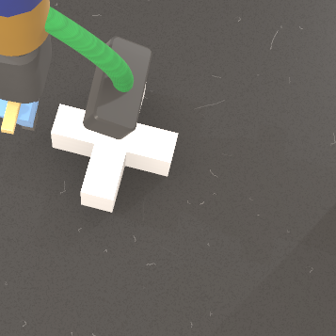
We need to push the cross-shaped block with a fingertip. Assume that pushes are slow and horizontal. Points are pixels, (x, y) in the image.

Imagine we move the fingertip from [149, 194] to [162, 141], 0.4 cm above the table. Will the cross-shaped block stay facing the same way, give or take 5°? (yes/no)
no
